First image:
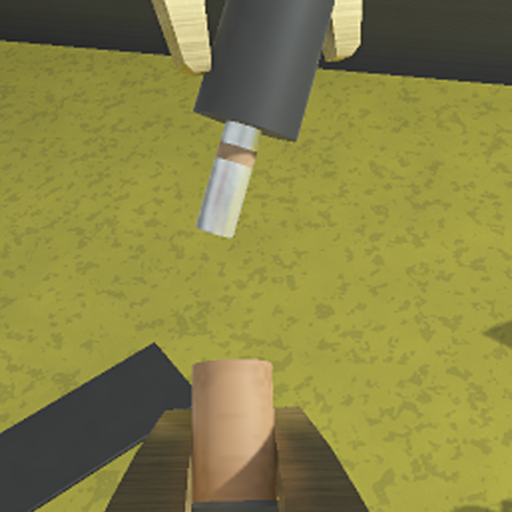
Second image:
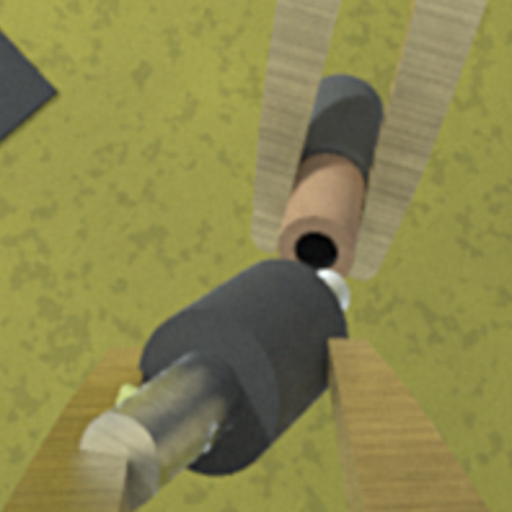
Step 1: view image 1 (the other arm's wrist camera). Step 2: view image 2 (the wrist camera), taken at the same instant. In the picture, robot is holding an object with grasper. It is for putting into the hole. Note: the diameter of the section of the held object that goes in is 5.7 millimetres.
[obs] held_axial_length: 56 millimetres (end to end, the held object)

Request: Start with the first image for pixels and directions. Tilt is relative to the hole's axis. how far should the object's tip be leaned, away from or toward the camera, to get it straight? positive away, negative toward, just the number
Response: -16°

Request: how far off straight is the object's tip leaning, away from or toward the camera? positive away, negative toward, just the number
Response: +16°

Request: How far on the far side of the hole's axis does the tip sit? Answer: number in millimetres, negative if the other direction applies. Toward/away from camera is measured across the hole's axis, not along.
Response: -6.3

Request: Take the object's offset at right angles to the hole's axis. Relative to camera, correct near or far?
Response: Far
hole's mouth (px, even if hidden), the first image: [232, 364]
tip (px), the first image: [213, 233]
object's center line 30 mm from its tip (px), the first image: [270, 36]
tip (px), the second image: [329, 293]
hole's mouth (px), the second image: [316, 251]
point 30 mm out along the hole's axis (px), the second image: [286, 399]
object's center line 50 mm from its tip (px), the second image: [150, 436]
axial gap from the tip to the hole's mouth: 17.0 mm
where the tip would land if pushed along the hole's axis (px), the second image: [342, 218]
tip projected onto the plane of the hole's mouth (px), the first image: [215, 358]
